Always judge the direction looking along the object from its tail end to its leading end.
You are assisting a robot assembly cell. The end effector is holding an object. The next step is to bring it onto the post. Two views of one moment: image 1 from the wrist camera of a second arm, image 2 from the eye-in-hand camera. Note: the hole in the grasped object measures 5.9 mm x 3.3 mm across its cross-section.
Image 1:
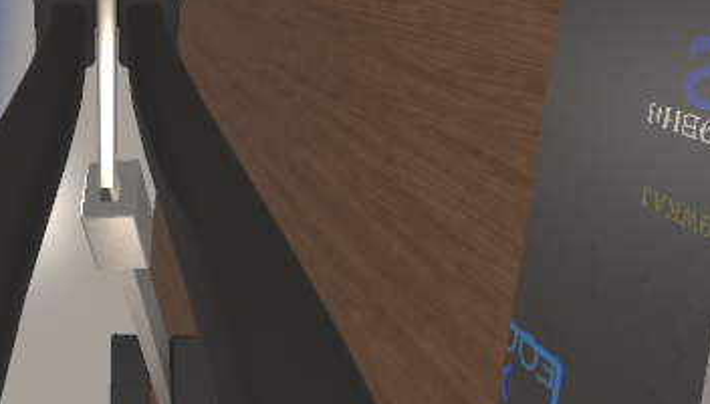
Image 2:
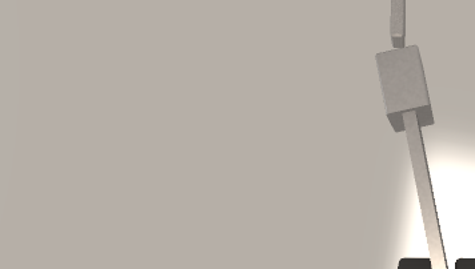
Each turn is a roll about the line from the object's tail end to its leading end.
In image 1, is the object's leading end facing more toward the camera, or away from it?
Toward

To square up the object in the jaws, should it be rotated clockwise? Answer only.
Yes
